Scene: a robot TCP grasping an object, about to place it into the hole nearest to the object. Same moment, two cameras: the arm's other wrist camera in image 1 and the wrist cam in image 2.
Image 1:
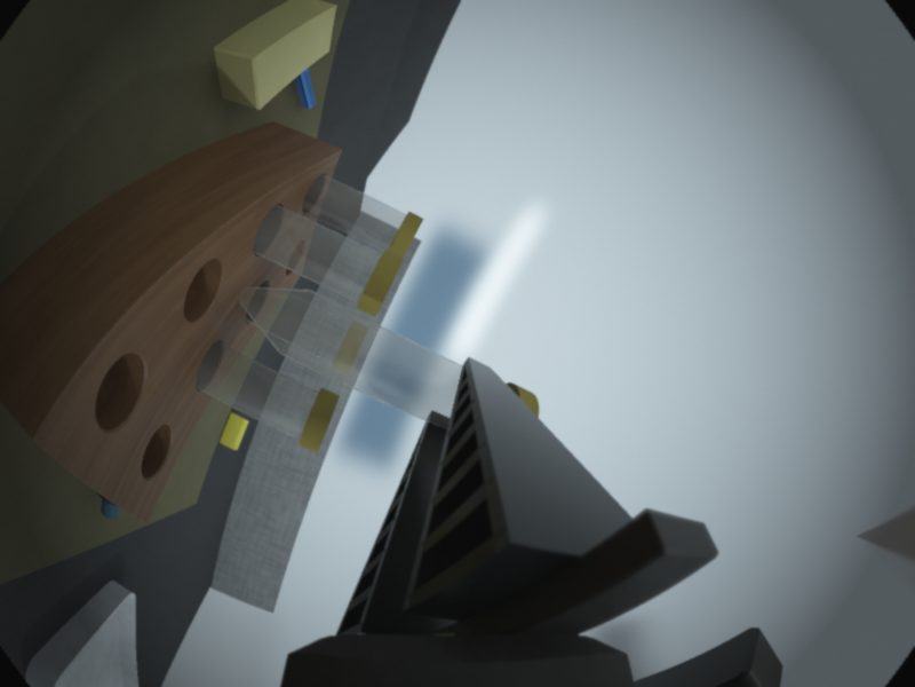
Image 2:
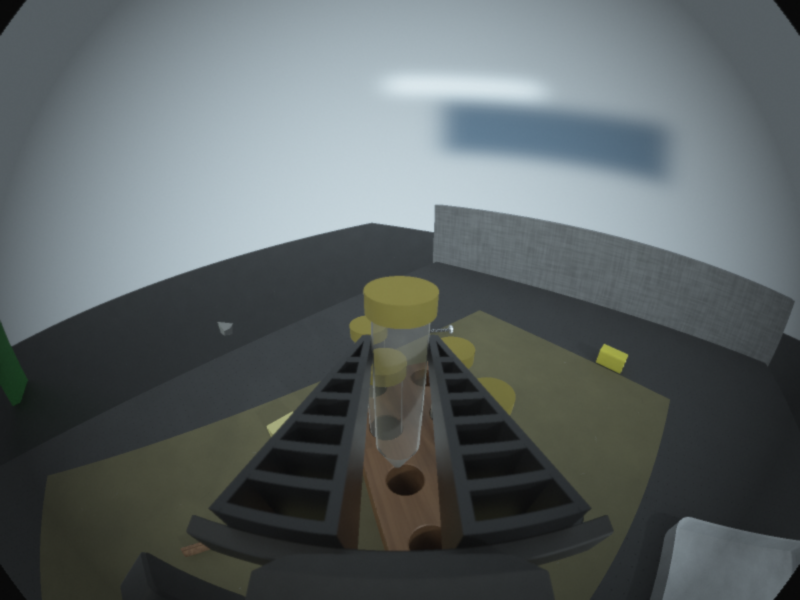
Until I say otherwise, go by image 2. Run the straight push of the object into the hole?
No. Shift the object 5.2 mm right and 2.0 mm towards the camera. Then push it straight in.
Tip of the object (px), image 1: (243, 295)
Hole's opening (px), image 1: (204, 291)
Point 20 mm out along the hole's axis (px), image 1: (247, 314)
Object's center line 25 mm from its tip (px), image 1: (302, 325)
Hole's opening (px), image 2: (405, 479)
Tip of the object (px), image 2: (397, 463)
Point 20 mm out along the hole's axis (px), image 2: (405, 462)
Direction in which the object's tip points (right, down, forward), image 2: [-0.02, 0.91, 0.42]
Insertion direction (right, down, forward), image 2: [0.00, 0.91, 0.42]
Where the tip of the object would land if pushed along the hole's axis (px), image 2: (397, 476)
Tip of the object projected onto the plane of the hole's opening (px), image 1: (210, 277)

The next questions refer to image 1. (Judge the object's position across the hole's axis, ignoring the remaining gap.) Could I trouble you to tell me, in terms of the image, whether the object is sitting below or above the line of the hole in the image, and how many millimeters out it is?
Above, 5.4 mm

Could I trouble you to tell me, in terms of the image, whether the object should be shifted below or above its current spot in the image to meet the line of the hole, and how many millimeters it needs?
Below, 5.4 mm
